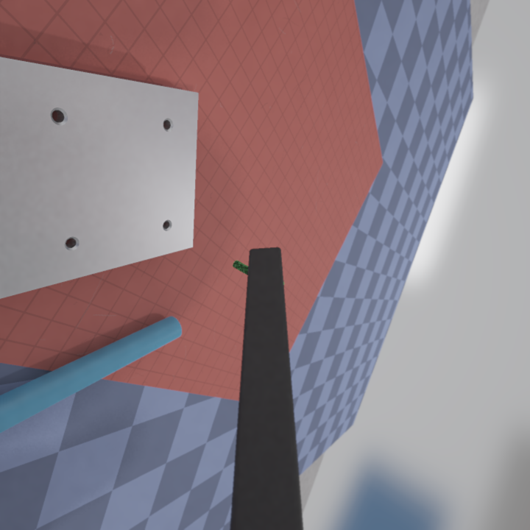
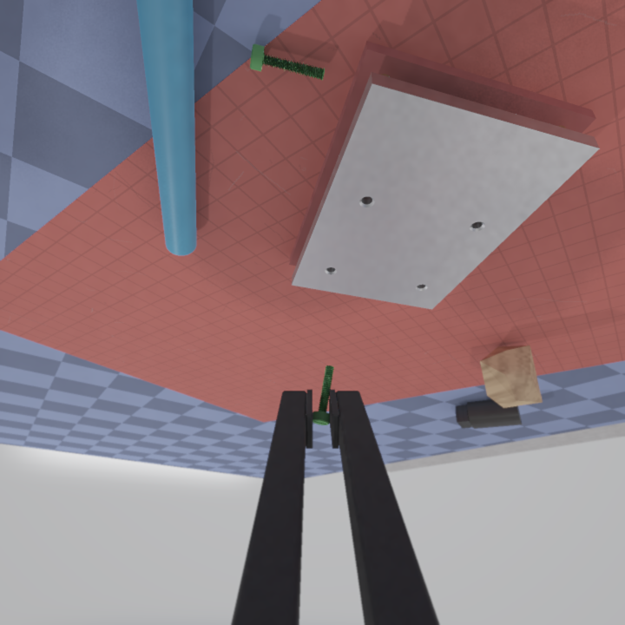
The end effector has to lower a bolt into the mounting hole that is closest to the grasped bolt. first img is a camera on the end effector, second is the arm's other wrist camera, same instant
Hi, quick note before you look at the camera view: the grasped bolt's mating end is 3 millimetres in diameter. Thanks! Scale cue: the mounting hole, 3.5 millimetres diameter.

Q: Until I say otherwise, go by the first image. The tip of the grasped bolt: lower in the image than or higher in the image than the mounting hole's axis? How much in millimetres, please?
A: Lower, 4.0 mm
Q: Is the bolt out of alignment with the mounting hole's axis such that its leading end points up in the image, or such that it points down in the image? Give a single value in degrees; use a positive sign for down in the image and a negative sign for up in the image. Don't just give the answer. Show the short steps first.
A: Leading end at (235, 263)
10 mm back along its center line: (257, 276)
If it were straight, that would be at (257, 272)
The difference has a component of 3.1 px down in the image
At about 2.97 px/mm, that's 3.1 / 2.97 = 1.0 mm
Its rear end leans asin(1.0 / 10) = 6° that way, so its leading end points up in the image
Answer: -6
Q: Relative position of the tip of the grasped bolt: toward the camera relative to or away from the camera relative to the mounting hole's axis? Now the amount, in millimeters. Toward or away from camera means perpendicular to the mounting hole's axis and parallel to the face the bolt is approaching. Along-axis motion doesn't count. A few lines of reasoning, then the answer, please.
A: The first image: leading end at (235, 263), mounting hole at (167, 225)
The second image: leading end at (329, 366), mounting hole at (330, 271)
Let g be the gap along the axis, d the offset away from the first image's camera, and s the offset downward in the first image
s ≈ 4.0 mm
In the first image it looks 25.9 mm out along the axis: 0.67 g + 0.74 d - 0.01 s = 25.9
In the second image it looks 0.2 mm across the axis (right is positive): -0.69 d - 0.73 s = 0.2
Solving: g = 43.7 mm, d = -4.5 mm
Answer: Toward, 4.5 mm
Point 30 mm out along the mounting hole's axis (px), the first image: (218, 245)
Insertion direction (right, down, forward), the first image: [-0.80, -0.31, 0.52]
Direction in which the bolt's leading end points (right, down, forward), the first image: [-0.79, -0.42, 0.44]
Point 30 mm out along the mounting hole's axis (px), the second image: (329, 337)
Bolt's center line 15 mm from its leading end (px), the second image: (322, 409)
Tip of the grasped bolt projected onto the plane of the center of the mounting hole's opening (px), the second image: (331, 261)
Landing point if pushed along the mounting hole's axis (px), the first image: (155, 231)
